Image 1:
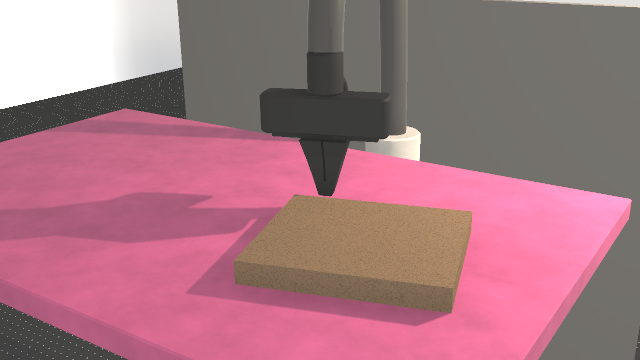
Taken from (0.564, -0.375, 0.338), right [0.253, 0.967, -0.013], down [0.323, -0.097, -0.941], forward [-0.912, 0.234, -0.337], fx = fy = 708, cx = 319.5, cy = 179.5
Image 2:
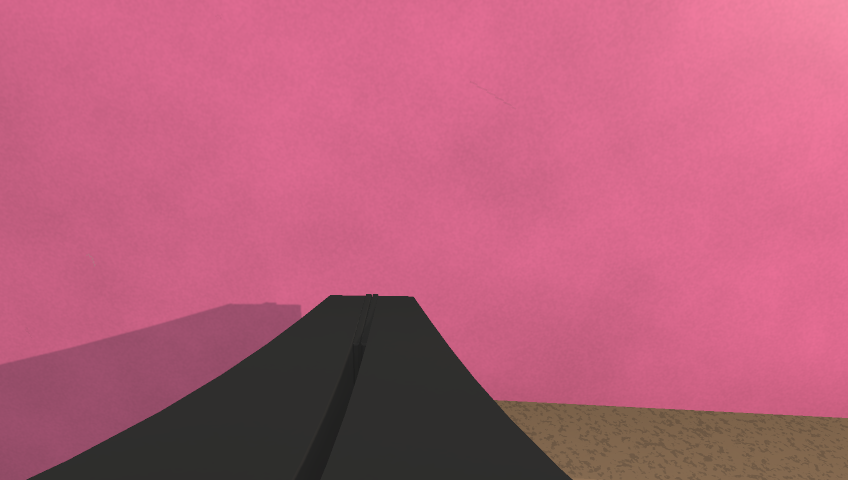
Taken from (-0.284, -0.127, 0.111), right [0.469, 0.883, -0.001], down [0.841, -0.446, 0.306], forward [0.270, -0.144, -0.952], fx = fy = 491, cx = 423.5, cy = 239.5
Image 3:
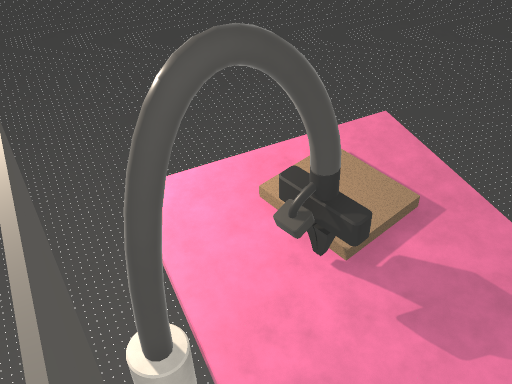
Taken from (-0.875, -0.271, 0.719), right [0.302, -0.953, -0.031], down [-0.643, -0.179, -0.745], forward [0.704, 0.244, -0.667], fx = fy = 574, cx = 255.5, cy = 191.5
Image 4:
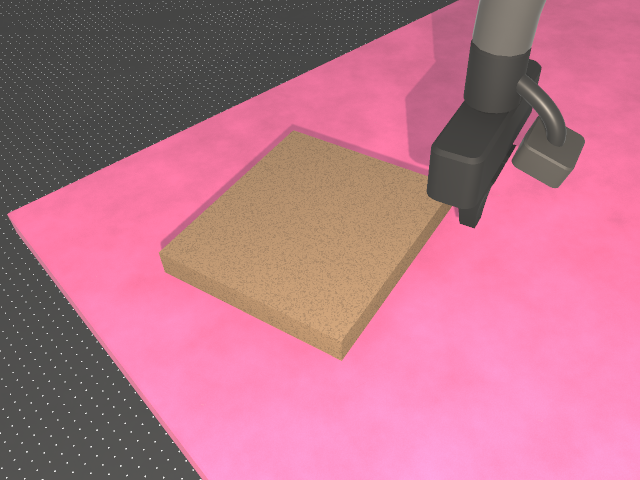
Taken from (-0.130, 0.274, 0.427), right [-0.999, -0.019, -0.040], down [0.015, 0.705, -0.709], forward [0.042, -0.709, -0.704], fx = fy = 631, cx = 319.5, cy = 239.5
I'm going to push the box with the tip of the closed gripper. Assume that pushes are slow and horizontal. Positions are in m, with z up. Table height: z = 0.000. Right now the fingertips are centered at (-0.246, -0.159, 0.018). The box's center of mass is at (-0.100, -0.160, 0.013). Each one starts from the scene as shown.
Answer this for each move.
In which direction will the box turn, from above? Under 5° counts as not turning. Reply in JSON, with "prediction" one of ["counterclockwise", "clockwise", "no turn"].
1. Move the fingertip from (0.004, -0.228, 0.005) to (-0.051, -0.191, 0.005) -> {"prediction": "no turn"}
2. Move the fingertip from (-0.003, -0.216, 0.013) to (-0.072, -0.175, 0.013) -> {"prediction": "no turn"}
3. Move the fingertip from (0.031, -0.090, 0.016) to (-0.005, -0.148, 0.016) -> {"prediction": "clockwise"}
